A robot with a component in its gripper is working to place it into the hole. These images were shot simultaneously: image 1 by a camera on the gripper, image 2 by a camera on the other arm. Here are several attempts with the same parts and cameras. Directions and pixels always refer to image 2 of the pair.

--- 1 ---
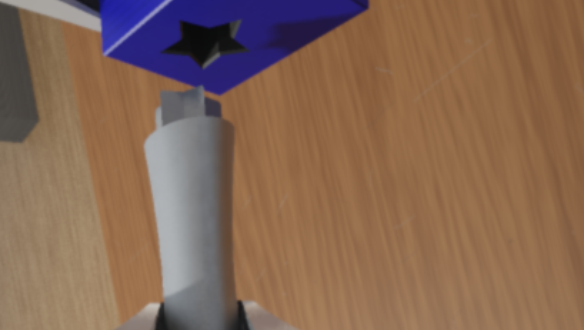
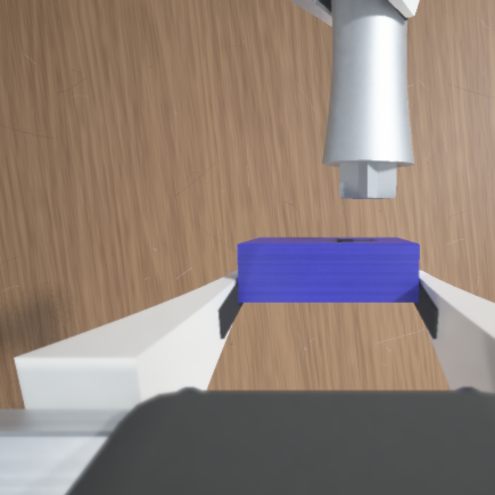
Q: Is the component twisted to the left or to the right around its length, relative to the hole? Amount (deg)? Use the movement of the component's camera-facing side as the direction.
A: right, 12°
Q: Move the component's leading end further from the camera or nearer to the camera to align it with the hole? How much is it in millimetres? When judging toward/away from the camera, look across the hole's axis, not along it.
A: further, 2.7 mm
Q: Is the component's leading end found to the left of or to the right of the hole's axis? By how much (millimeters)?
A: right, 5.5 mm
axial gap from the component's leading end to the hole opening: 12.3 mm

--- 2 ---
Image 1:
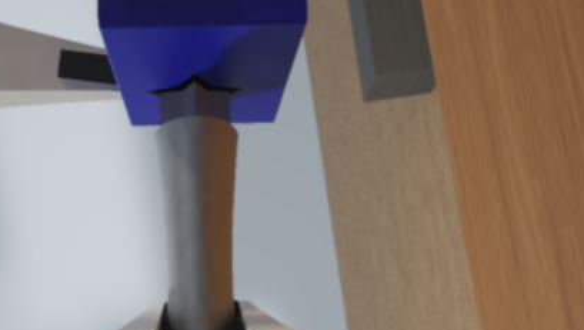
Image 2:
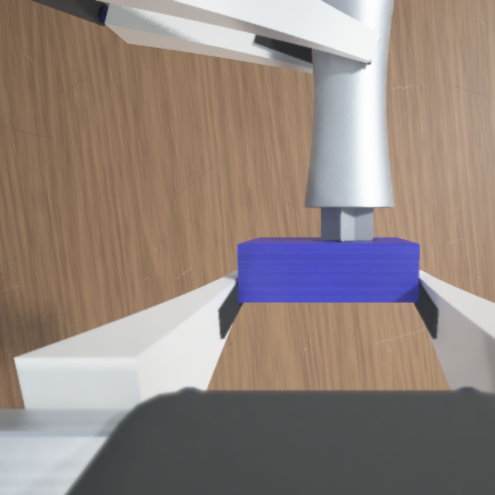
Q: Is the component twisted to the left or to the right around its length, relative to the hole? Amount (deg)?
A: 0°
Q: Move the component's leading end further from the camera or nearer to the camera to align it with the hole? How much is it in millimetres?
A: 0.0 mm
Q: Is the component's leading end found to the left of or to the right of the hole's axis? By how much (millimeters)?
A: 0.0 mm
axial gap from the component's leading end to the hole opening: 0.2 mm

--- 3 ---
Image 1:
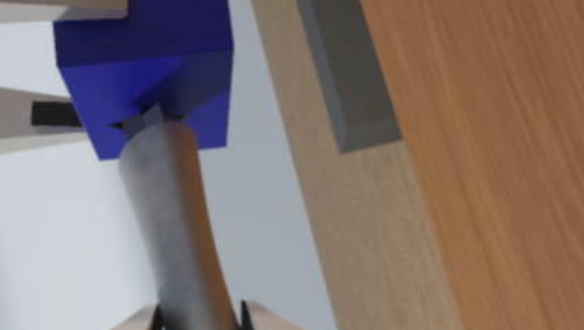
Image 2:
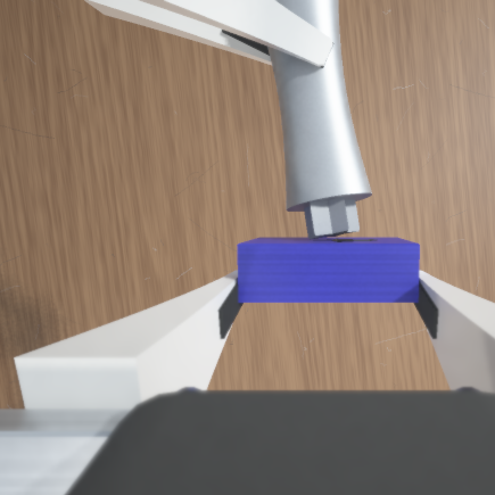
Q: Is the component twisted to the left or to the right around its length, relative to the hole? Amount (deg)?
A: left, 22°
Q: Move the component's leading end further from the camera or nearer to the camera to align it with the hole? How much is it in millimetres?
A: further, 0.3 mm
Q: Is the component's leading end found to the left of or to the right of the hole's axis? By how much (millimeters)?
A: left, 4.6 mm
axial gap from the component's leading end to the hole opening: 1.7 mm

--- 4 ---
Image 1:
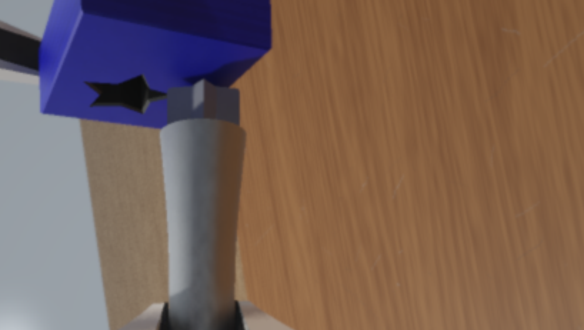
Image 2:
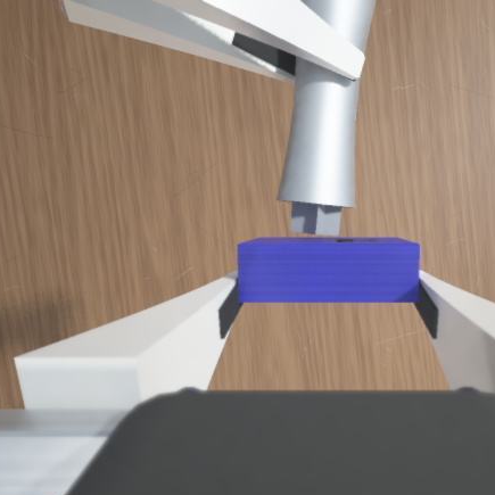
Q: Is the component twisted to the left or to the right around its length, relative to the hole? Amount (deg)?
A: right, 24°
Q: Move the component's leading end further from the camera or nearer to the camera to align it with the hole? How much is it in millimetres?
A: nearer, 14.4 mm
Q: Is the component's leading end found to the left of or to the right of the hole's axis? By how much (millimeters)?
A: left, 11.1 mm
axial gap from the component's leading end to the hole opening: 1.4 mm

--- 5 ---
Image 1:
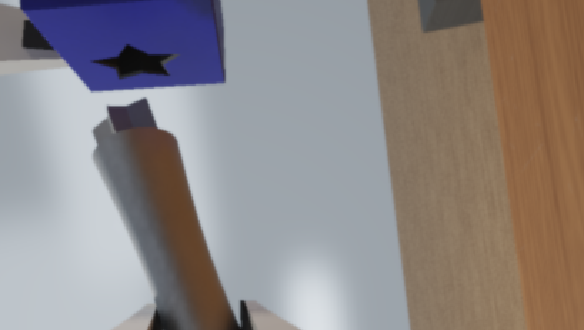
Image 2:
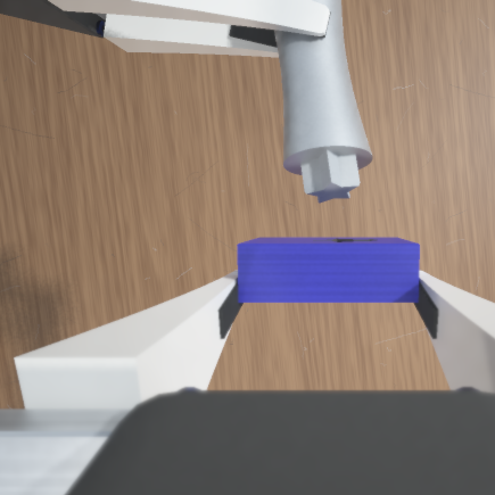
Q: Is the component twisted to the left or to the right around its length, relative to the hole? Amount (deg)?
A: right, 16°
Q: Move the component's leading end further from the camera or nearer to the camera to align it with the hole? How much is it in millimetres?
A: further, 3.2 mm
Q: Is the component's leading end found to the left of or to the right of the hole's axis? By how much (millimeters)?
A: left, 4.7 mm
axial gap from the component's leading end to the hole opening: 13.9 mm

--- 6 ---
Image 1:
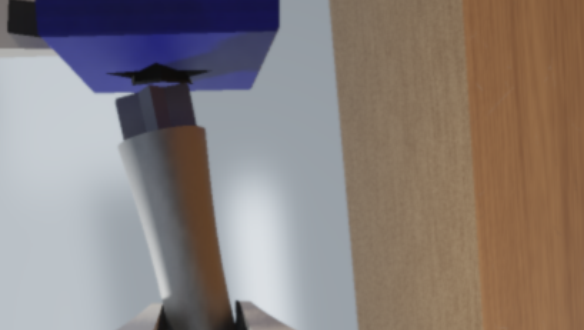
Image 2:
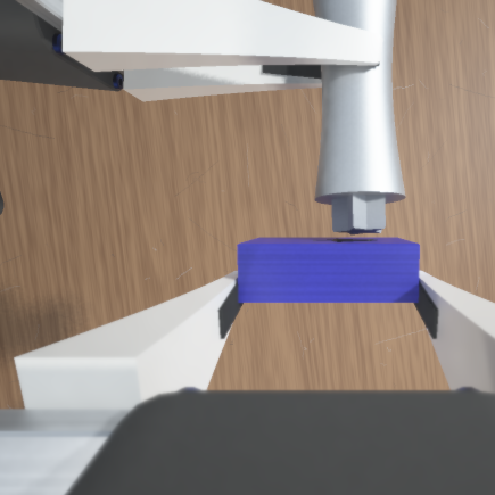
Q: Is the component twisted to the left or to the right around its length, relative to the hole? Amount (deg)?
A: 0°
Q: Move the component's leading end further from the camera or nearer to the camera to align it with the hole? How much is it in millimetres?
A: further, 1.9 mm
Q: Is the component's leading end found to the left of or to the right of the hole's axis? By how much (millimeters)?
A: right, 3.5 mm
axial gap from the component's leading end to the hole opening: 2.7 mm
